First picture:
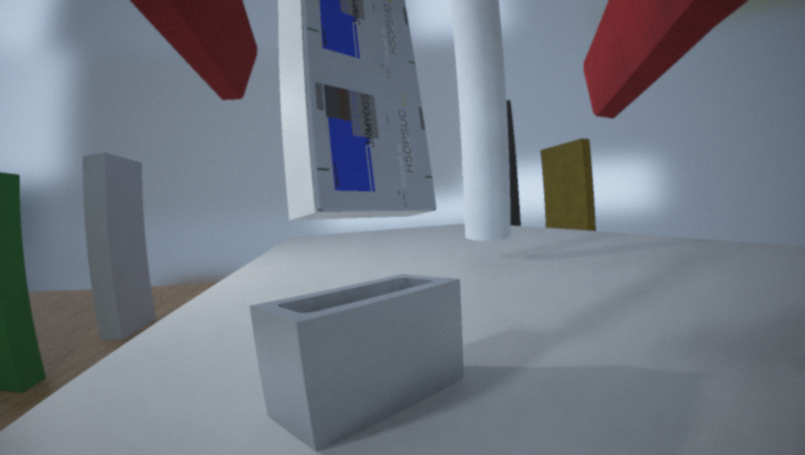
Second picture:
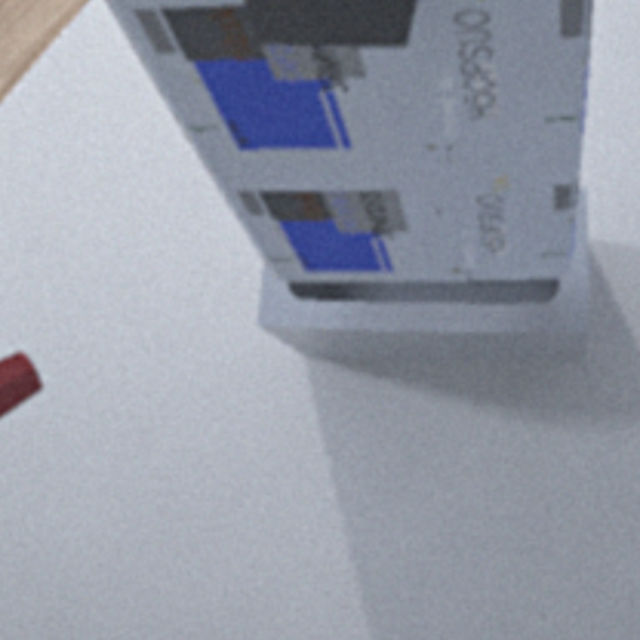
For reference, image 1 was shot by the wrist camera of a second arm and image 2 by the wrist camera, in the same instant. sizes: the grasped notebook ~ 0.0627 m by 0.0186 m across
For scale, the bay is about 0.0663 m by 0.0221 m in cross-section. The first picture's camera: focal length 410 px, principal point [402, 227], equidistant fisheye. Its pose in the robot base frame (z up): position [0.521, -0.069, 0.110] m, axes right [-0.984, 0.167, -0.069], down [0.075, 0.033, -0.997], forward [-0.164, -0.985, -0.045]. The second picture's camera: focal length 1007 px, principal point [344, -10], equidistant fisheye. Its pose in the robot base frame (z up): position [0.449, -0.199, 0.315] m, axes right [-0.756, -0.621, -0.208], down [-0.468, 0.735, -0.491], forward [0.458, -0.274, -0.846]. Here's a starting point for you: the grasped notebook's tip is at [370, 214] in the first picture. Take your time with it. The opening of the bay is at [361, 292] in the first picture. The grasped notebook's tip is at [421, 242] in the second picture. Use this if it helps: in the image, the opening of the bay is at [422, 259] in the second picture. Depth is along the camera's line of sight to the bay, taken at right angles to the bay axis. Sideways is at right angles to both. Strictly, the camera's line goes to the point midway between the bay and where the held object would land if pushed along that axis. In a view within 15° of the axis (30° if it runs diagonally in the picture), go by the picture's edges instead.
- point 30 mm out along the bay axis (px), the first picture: [355, 216]
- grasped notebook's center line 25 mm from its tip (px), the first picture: [363, 152]
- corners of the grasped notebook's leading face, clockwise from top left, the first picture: [290, 220], [316, 212], [437, 210], [409, 216]
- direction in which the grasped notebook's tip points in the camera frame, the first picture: [0.13, 0.99, -0.07]
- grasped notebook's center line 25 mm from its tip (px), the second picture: [409, 193]
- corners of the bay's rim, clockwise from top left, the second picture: [294, 214], [559, 214], [559, 303], [286, 299]
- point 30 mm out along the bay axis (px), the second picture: [403, 224]
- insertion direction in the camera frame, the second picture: [0.21, 0.49, 0.85]
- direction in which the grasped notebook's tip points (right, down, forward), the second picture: [0.16, 0.59, 0.79]
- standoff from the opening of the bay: 30 mm
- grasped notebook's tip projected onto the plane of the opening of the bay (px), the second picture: [439, 275]
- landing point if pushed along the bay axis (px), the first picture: [376, 291]

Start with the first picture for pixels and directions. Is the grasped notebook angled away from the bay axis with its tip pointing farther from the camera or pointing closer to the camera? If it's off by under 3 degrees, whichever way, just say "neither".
closer

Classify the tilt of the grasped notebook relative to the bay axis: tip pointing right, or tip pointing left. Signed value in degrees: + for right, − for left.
+3

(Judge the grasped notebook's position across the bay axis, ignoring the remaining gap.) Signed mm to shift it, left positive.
6 mm

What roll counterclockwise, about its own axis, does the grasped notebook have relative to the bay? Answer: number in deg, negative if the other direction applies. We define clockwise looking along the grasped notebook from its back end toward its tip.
+2

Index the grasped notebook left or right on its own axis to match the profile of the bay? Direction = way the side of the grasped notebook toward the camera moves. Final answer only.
left

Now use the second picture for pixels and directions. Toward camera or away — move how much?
6 mm away from the camera.

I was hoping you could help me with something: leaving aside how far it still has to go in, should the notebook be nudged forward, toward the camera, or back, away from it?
back

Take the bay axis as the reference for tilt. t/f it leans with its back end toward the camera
false
